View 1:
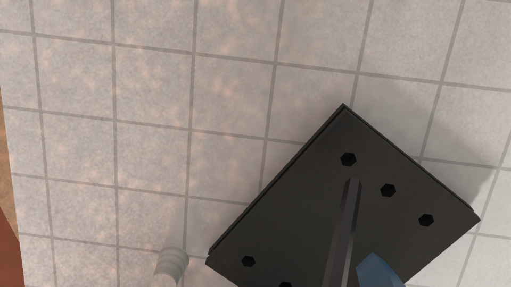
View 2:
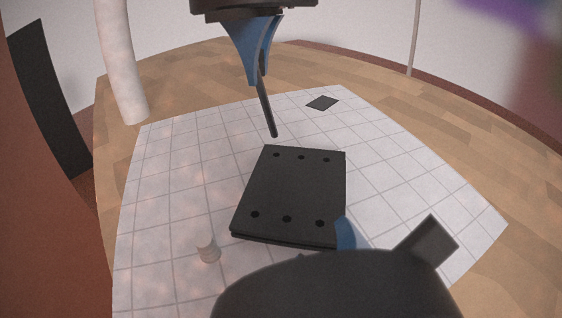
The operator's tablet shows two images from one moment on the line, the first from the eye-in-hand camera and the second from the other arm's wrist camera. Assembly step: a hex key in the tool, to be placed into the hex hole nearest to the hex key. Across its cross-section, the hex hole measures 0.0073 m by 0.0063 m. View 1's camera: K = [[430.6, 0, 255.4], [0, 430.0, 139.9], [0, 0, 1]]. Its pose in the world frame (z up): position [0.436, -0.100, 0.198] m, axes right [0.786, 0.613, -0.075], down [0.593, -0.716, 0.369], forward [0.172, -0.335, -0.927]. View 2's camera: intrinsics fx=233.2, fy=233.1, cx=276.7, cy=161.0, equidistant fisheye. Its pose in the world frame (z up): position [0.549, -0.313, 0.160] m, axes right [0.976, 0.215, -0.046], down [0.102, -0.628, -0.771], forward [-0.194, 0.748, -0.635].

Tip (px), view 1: [353, 183]
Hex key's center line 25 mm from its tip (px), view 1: [346, 221]
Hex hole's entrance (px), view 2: [276, 154]
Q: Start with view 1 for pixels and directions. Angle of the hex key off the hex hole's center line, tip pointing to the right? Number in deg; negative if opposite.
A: +14
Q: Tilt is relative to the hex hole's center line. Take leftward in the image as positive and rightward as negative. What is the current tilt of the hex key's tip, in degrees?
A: -14°
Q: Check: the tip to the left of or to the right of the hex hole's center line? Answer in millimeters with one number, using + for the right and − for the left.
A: -1
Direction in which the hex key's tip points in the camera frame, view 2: [0.20, 0.63, 0.75]
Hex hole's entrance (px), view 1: [348, 159]
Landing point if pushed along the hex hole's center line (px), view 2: [276, 155]
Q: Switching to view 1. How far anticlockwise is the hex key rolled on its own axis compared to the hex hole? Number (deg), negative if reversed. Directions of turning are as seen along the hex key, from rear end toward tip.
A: 0
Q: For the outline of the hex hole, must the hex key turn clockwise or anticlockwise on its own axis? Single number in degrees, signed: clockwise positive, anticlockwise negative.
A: 0
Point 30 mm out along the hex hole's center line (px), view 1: [358, 192]
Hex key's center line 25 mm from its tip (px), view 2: [268, 114]
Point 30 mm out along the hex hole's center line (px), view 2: [274, 127]
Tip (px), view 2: [275, 136]
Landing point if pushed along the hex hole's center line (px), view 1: [347, 160]
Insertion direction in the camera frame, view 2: [0.05, 0.77, 0.63]
